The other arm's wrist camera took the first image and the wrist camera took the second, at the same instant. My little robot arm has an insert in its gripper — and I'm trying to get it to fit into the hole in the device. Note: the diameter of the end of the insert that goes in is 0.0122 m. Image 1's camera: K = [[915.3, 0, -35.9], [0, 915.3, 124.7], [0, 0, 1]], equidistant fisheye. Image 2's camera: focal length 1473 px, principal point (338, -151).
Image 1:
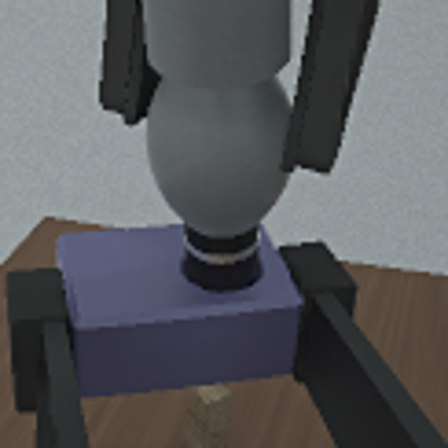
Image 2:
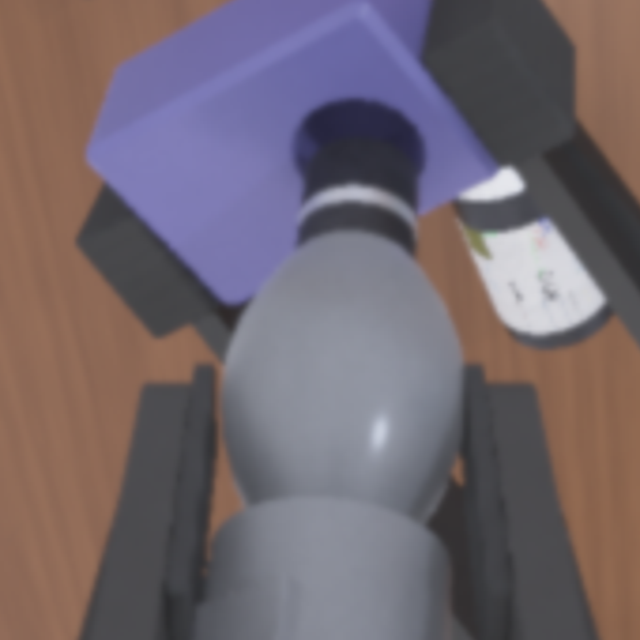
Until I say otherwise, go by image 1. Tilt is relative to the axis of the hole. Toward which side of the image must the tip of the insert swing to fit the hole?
Left
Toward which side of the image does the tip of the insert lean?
Right
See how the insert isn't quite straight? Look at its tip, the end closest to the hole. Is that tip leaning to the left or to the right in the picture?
Right
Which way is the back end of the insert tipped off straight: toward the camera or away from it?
The back end is tipped toward the camera.
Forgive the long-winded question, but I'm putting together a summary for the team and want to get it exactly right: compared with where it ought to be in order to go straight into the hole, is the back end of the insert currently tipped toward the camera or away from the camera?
Toward
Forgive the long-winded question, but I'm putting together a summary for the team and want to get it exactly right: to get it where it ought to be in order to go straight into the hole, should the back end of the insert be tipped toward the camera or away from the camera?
Away
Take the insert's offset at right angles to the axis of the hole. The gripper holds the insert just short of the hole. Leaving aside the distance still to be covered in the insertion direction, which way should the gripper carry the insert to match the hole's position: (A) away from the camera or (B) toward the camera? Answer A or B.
A
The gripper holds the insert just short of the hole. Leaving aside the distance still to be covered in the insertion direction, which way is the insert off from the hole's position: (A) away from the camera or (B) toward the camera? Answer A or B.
B
